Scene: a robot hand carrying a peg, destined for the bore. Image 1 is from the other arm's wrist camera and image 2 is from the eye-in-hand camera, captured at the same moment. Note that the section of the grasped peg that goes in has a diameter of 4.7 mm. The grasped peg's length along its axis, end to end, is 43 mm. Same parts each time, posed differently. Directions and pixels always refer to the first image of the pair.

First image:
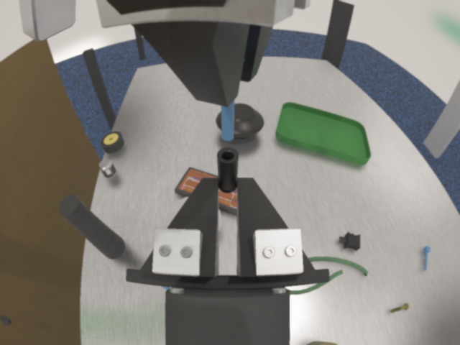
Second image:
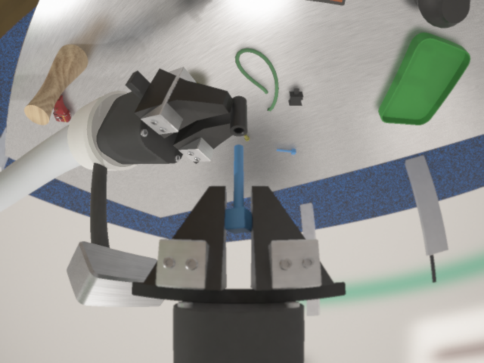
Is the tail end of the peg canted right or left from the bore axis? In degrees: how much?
0°
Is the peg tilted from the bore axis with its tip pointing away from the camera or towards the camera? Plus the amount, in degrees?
0°
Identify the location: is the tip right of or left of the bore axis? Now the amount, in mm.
0.0 mm
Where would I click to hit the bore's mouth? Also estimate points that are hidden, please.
(227, 155)
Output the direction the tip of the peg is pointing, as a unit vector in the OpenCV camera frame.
[0.00, 0.63, 0.78]
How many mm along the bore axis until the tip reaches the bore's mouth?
10.3 mm

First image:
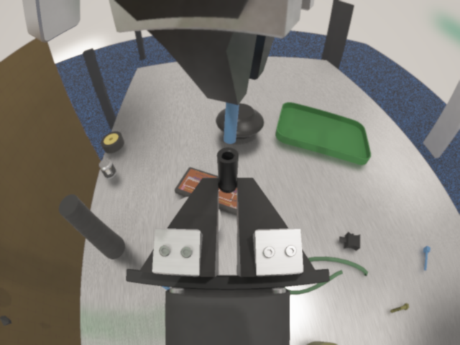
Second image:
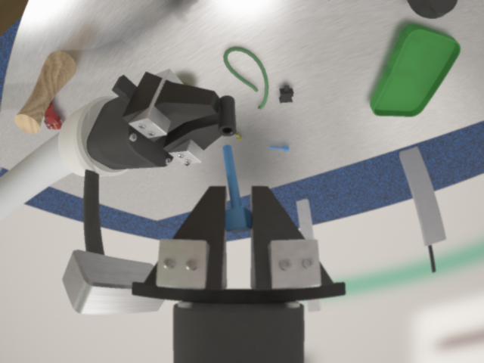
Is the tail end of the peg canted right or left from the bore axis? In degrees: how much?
right, 3°
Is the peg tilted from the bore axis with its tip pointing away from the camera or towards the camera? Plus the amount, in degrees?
towards, 5°
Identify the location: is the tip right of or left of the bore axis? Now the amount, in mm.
right, 0.8 mm
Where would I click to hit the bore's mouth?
(227, 155)
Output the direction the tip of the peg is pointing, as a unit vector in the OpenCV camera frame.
[-0.05, 0.70, 0.71]
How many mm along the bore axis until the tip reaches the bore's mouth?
9.5 mm
